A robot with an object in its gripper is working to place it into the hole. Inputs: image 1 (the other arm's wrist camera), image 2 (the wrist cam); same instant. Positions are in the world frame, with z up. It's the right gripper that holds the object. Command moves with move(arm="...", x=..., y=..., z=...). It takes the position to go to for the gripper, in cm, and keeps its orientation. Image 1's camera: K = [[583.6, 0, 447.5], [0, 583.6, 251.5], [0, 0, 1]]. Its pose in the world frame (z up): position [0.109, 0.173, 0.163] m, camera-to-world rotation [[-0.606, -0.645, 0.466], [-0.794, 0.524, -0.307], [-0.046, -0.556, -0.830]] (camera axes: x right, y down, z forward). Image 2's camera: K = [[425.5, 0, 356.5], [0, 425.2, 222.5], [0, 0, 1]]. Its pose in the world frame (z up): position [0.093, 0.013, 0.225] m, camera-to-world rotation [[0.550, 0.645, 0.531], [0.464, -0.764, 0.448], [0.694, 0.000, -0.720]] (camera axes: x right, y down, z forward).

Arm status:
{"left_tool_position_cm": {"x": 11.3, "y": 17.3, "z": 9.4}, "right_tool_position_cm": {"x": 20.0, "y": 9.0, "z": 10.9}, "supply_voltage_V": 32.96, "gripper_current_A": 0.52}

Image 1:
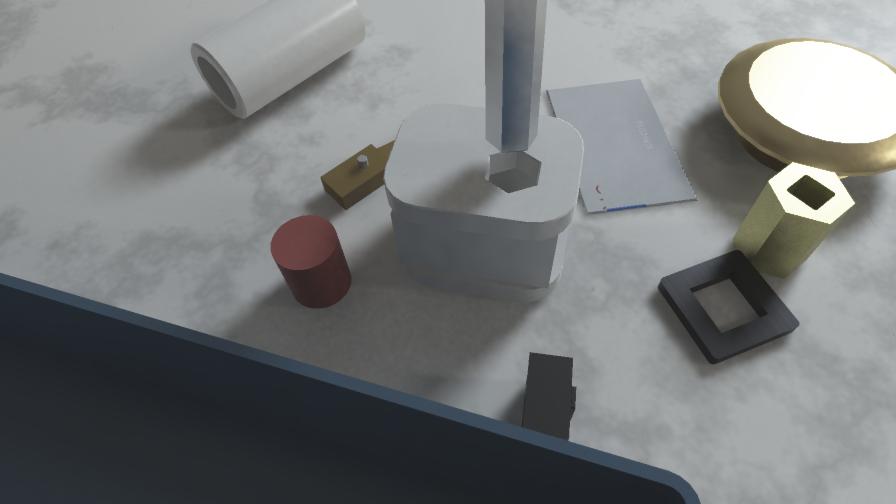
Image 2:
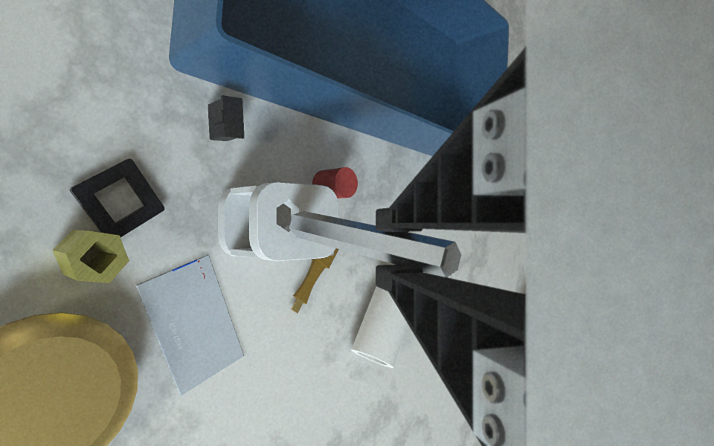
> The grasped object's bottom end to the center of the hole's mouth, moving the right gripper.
move(arm="right", x=19.6, y=9.2, z=10.2)
